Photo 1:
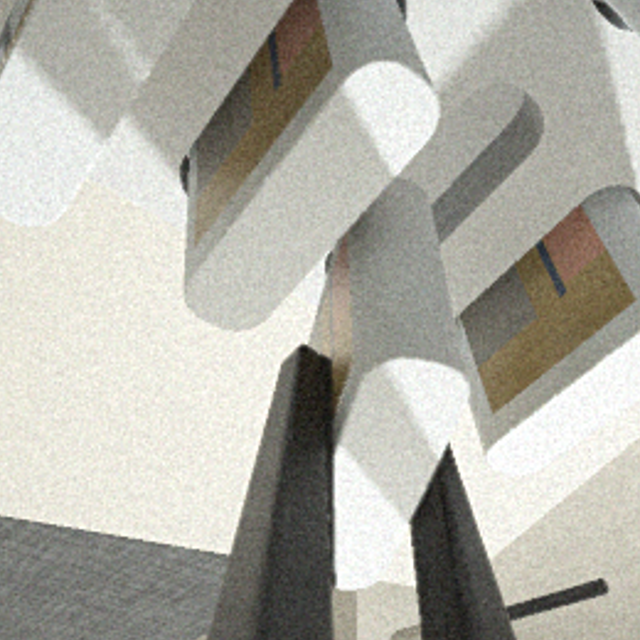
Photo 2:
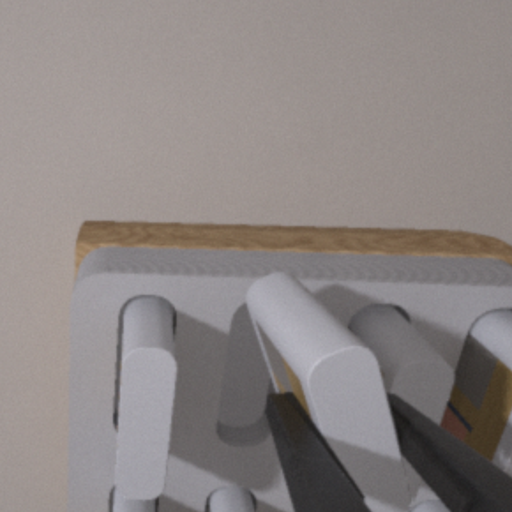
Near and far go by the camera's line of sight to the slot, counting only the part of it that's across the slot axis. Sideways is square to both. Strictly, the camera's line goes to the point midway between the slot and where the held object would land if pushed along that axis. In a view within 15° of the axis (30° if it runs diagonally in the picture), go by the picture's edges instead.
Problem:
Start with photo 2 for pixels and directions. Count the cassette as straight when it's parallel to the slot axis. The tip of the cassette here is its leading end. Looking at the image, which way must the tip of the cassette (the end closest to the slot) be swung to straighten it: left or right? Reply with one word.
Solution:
right

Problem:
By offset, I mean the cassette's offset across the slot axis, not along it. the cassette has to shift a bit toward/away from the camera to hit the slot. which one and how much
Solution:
away, 9.4 mm

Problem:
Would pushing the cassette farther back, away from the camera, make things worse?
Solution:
No

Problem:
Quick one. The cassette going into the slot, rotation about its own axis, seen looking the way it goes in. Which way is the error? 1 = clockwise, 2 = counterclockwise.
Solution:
2

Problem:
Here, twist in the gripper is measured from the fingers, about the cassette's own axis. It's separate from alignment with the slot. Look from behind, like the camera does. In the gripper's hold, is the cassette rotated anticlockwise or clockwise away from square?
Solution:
It's rotated anticlockwise by 25 degrees.

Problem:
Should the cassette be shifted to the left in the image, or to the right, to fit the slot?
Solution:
It should be shifted to the left.

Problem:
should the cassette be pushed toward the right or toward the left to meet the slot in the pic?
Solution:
toward the left
